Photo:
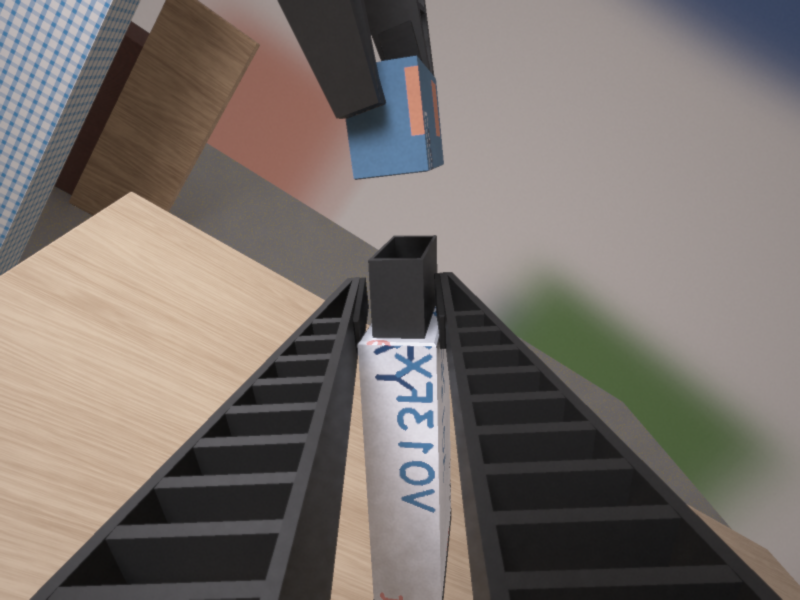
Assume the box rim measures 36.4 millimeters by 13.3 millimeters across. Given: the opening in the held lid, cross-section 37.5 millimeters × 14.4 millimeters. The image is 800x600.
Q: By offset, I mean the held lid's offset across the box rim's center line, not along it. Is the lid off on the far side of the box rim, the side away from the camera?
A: No

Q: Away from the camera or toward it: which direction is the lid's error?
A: Toward the camera.

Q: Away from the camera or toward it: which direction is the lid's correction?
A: Away from the camera.

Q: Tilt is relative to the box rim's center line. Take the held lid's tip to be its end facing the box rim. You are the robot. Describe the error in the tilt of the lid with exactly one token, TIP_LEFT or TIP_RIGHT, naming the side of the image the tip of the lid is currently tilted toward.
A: TIP_RIGHT

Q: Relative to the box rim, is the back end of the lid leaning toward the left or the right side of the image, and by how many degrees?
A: Toward the left side, 5 degrees

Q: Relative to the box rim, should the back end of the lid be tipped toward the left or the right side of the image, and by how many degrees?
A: Toward the right side, 5 degrees
